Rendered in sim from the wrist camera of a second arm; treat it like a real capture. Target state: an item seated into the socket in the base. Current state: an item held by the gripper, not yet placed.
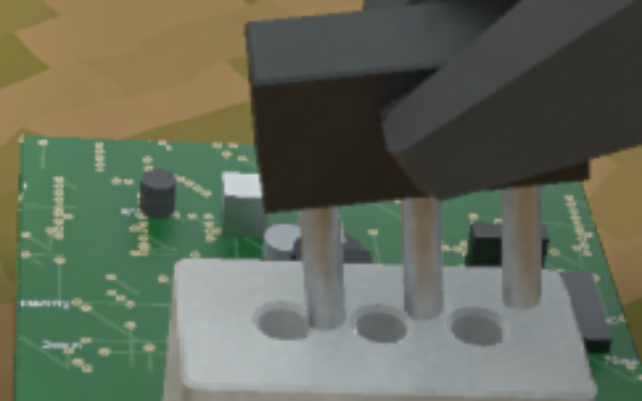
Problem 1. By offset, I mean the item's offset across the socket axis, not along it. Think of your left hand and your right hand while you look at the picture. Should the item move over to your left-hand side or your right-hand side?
It should move over to the left-hand side.

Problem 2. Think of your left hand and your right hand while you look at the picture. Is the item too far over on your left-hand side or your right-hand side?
It's too far over on the right-hand side.

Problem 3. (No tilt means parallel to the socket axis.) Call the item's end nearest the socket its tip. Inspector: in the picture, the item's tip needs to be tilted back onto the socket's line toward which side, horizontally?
Left

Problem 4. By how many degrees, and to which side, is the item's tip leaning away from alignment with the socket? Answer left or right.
9.0 degrees, right

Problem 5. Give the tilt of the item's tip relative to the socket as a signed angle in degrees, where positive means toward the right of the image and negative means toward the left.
+9.0°

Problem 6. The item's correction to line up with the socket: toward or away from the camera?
Toward

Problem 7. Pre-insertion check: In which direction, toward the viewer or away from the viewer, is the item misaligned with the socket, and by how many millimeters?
Away from the viewer, 1 mm

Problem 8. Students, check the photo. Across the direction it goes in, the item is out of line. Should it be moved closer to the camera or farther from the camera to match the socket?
Closer

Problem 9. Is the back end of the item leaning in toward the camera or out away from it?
toward
